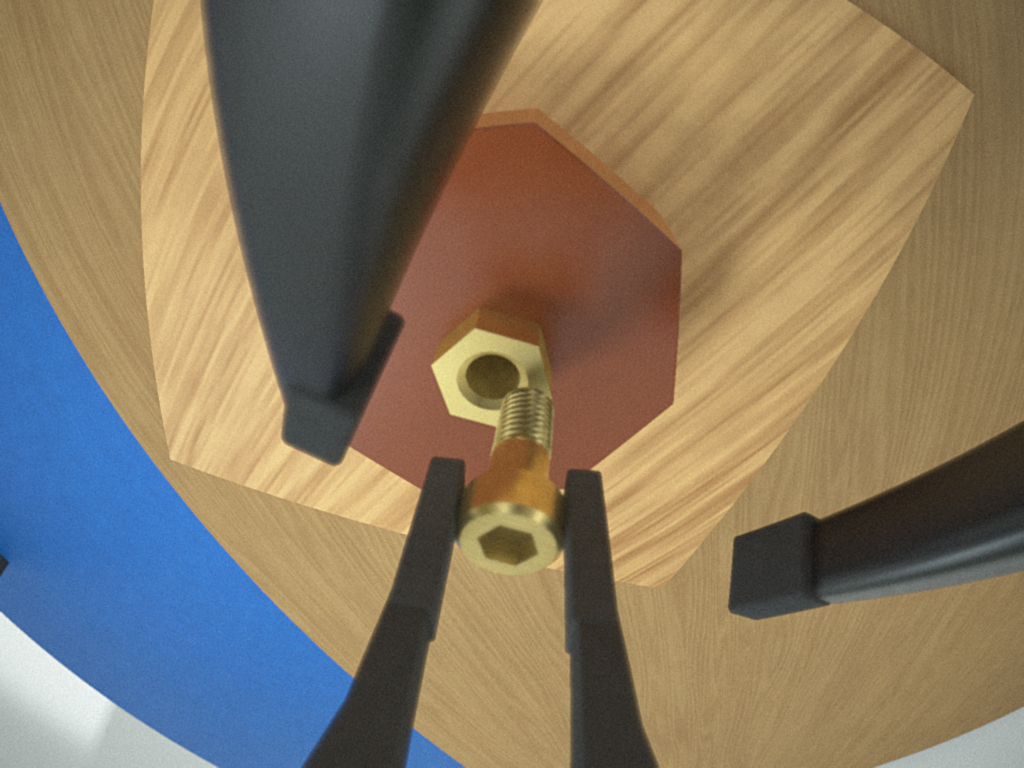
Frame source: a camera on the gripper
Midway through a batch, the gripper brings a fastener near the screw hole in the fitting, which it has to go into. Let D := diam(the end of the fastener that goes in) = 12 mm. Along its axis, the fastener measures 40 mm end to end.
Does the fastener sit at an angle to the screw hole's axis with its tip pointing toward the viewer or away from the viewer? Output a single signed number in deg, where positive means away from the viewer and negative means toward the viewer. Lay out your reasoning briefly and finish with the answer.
If it were straight, the fastener would be seen about 38° from end-on
It's seen about 36° from end-on
Its rear end leans 38 - 36 = 2° toward the viewer, so its tip points away from the viewer
Answer: +2

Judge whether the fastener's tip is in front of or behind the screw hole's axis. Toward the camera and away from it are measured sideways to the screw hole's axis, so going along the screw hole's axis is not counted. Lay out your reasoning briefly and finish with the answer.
Tip at [527, 407], screw hole at [492, 382]
Gap along the axis ≈ 4.7 mm
Pushed straight in, it lands at [528, 394]
Its miss has a component of 8.4 px away from the viewer
Scale that way ≈ 3.53 px/mm
Offset = 8.4 / 3.53 = 2.4 mm
Answer: Behind

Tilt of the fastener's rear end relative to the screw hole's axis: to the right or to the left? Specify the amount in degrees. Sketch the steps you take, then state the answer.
Tip at [527, 407]
30 mm back along its center line: [514, 503]
If it were straight, that would be at [520, 508]
The difference has a component of 7.0 px to the left
At about 5.52 px/mm, that's 7.0 / 5.52 = 1.3 mm
Its rear end leans asin(1.3 / 30) = 2° that way, so its tip points to the right
Answer: Left, 2 degrees

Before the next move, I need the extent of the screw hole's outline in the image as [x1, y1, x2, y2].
[464, 358, 519, 404]

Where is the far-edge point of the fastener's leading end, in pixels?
[524, 427]

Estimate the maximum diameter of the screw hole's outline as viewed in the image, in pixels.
56 px

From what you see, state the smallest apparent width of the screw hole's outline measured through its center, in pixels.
45 px

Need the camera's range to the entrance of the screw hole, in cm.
12.4 cm

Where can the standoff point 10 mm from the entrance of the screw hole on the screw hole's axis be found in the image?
[487, 409]

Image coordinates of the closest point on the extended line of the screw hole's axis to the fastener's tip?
[490, 394]
